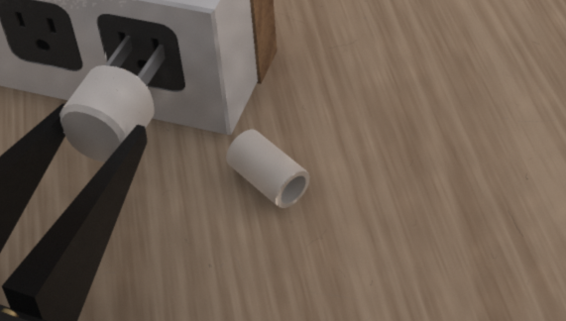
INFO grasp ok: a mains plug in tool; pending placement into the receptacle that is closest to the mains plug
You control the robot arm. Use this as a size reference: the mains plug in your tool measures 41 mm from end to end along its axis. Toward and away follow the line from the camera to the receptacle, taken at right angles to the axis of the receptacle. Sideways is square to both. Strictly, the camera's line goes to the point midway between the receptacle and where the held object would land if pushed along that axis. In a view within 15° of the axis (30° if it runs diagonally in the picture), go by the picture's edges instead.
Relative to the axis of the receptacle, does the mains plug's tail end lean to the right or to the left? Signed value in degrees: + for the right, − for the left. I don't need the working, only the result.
-2
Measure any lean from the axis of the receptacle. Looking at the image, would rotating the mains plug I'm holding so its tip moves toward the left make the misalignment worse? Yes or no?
No
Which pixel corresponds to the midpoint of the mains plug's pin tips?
[147, 56]
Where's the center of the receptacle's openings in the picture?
[141, 54]
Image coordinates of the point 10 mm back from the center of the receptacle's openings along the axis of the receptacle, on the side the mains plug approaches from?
[129, 72]
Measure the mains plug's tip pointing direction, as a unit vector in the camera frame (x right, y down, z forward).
[0.34, -0.67, 0.65]
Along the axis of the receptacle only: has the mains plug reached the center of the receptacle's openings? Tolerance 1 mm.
yes
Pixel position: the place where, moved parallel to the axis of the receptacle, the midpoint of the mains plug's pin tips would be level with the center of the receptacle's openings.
[148, 55]
